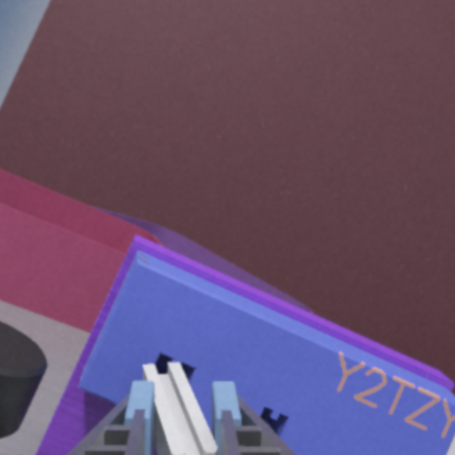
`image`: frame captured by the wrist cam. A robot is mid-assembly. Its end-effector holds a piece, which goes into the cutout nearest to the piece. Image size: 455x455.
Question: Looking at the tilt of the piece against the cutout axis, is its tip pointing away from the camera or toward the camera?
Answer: toward
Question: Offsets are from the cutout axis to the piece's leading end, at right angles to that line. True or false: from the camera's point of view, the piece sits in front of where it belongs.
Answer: True
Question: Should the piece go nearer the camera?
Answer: No
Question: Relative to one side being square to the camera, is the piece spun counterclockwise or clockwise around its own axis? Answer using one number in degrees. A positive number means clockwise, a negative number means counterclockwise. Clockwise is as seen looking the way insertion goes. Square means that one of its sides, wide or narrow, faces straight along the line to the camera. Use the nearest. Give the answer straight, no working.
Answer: 20.0
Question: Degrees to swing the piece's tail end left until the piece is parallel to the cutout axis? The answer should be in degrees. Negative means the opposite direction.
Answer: 8.4
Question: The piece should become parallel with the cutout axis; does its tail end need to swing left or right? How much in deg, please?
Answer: left, 8.4 deg
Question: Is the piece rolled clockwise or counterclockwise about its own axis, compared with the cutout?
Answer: counterclockwise
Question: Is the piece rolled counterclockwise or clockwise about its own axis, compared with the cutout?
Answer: counterclockwise
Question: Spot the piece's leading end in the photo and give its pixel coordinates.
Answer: (160, 380)
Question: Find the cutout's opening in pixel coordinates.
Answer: (169, 379)
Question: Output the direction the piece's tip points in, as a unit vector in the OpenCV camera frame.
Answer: [-0.20, -0.08, 0.98]
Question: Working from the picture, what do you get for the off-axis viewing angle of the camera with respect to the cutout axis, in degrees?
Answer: 19.4 deg
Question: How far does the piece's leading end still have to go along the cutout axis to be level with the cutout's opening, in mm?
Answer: 7.2 mm
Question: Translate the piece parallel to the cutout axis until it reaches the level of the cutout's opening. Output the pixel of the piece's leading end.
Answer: (160, 371)
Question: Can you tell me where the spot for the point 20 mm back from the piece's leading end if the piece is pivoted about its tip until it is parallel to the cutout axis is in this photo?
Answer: (161, 410)
